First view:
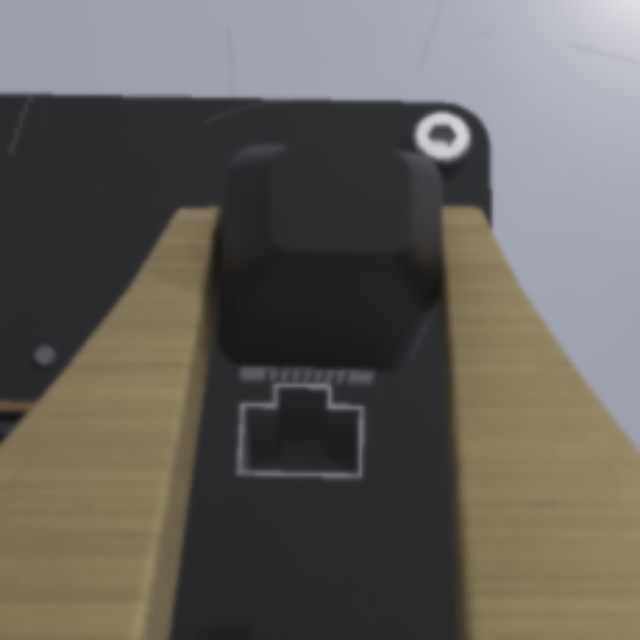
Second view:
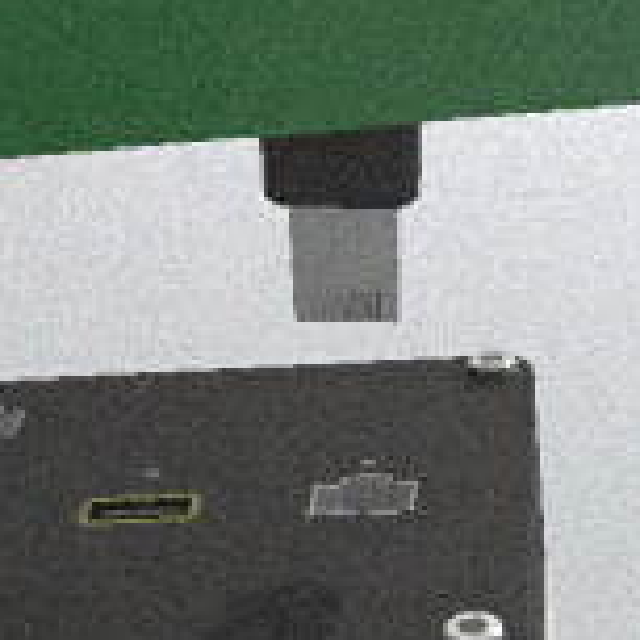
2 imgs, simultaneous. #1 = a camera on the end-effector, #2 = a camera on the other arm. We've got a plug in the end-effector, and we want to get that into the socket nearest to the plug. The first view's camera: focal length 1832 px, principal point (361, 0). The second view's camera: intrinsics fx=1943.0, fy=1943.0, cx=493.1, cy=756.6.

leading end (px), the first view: (306, 346)
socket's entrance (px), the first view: (300, 440)
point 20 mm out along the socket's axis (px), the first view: (296, 363)
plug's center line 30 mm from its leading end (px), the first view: (332, 236)
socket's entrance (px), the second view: (362, 498)
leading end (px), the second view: (349, 308)
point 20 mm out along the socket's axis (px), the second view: (343, 340)
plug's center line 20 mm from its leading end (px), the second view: (342, 137)
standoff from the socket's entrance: 24 mm
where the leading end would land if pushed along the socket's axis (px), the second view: (371, 497)
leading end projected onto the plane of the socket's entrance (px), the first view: (310, 439)

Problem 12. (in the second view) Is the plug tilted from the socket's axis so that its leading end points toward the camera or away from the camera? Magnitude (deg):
away, 7.7 deg

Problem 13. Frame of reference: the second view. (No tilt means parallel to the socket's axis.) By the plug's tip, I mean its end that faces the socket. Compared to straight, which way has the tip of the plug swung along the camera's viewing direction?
Away from the camera

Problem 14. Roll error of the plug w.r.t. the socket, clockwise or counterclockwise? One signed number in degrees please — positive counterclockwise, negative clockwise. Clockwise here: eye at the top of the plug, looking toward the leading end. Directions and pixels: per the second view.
0.9

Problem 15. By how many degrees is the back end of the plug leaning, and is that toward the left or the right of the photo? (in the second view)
4.0°, toward the right.

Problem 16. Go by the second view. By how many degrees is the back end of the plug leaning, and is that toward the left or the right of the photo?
4.0°, toward the right.

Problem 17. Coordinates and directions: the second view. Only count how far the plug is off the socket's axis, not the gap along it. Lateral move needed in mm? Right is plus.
-1 mm
